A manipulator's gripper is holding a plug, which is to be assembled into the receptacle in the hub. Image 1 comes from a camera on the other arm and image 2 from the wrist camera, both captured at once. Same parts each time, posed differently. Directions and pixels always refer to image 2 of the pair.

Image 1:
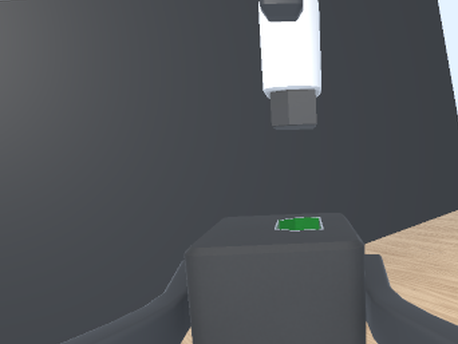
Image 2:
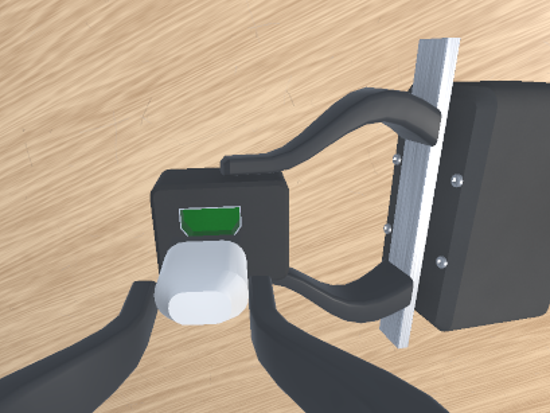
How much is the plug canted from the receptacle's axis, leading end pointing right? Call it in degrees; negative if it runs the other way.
0
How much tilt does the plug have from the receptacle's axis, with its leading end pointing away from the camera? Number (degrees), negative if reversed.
0
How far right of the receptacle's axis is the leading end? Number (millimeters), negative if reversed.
0.0
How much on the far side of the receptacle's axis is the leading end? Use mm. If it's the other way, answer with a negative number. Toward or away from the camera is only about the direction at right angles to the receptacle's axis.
0.0
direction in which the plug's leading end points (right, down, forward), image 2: [-0.02, -0.40, 0.92]
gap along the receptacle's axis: 25.4 mm

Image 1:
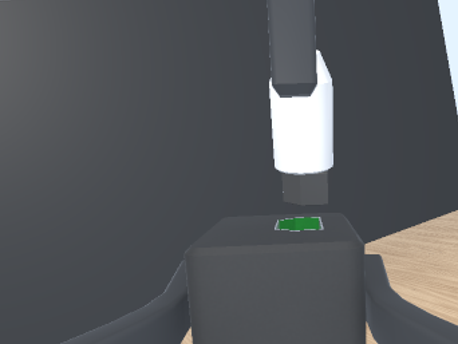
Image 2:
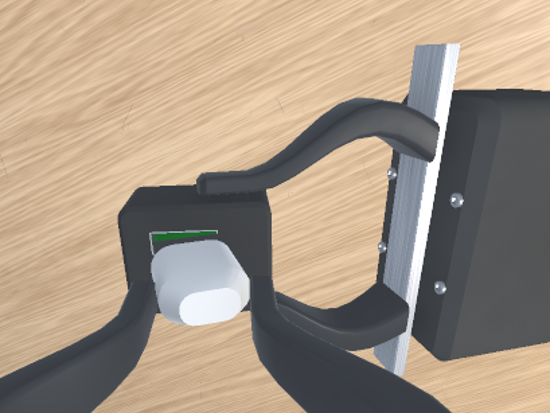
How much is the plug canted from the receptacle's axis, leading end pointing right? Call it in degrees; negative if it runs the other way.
-14
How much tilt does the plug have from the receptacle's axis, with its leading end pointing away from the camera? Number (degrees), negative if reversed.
+4
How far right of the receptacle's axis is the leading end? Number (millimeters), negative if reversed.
+1.1
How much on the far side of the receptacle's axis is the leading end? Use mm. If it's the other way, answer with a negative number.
-2.4
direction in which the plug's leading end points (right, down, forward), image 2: [-0.27, -0.38, 0.89]
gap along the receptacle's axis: 8.7 mm

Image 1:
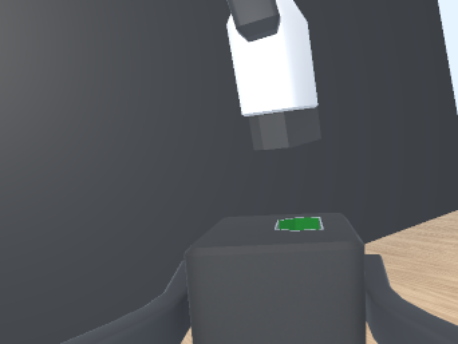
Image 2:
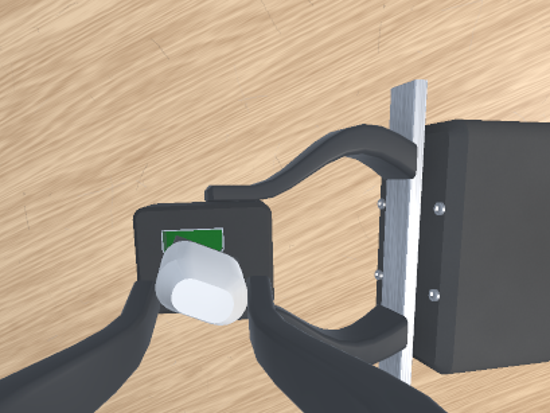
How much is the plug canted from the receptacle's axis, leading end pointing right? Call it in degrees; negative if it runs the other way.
-5
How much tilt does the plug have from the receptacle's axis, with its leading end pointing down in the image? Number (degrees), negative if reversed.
-5
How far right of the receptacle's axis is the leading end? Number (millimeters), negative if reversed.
+4.5
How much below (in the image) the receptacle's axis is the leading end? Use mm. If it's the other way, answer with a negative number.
+1.9
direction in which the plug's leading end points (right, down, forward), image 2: [-0.10, -0.25, 0.96]
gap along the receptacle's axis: 20.9 mm
